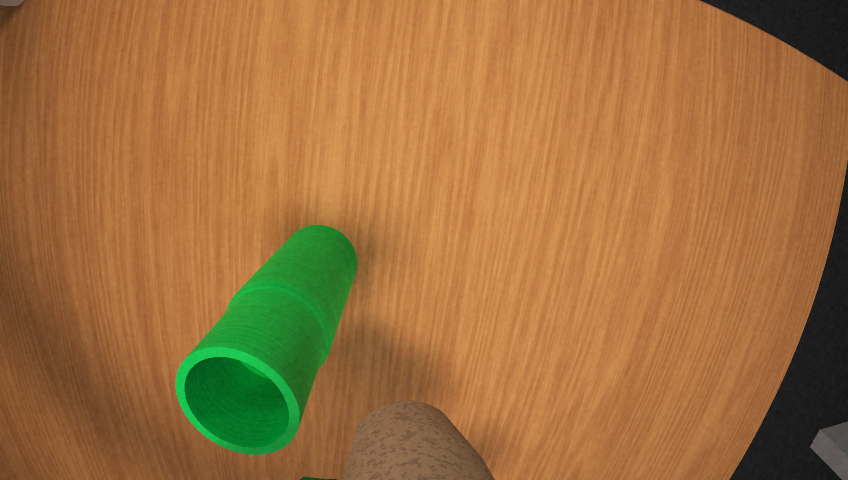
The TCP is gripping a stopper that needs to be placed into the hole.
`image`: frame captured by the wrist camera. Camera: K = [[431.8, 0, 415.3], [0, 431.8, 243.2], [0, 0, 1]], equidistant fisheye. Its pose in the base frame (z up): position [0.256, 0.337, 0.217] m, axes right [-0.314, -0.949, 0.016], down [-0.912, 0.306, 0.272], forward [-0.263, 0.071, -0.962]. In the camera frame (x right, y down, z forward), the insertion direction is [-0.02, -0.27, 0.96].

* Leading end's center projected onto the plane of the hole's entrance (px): (404, 416)
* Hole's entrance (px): (234, 405)

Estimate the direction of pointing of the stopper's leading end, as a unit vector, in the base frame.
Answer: [-0.06, 0.15, -0.99]
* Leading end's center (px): (404, 442)

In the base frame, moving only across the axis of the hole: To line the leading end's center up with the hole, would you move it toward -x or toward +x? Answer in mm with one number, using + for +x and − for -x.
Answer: 15.6
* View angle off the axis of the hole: 44°
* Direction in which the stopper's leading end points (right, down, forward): [-0.14, -0.17, 0.97]

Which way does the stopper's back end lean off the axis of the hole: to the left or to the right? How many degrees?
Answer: 5° right

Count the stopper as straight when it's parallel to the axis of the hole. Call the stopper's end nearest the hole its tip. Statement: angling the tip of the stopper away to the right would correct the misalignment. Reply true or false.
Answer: true

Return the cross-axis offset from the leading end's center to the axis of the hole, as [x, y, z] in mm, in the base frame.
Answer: [15.6, 44.1, 0.0]
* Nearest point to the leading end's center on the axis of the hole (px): (221, 428)

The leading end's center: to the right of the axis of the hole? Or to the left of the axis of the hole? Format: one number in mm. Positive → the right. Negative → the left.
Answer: 44.5

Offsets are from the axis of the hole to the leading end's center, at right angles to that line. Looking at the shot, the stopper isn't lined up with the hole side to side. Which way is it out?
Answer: Right

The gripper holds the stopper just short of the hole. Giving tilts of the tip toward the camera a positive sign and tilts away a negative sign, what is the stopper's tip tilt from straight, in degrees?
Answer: -8°
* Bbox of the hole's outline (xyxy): [184, 357, 288, 447]
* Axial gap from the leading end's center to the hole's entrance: 10.5 mm
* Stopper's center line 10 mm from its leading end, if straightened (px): (404, 471)

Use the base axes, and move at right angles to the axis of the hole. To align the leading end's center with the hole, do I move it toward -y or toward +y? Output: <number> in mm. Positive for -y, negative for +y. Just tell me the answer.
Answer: -44.1
